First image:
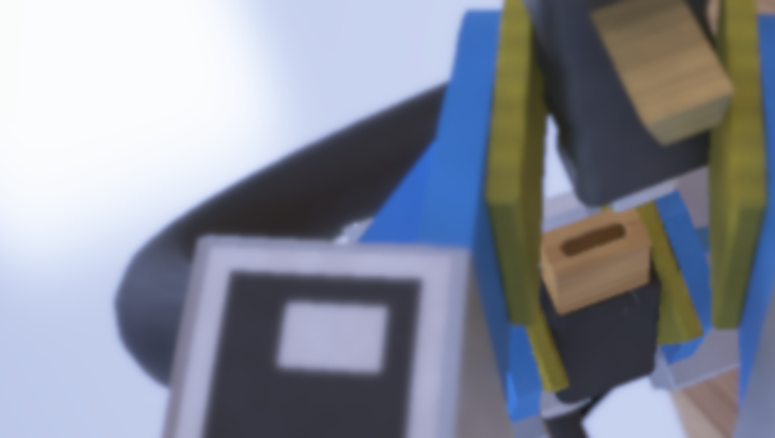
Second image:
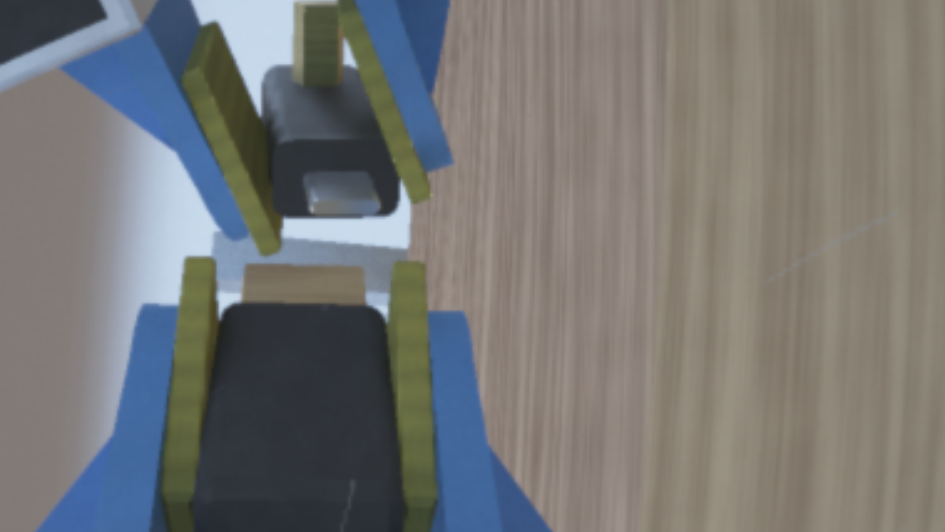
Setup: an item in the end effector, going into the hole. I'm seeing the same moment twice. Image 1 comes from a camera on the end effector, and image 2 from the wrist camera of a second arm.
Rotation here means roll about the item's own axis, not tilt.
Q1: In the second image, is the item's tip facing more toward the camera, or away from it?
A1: toward
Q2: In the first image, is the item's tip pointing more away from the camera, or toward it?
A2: away
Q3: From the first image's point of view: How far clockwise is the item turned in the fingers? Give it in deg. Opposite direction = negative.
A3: -22
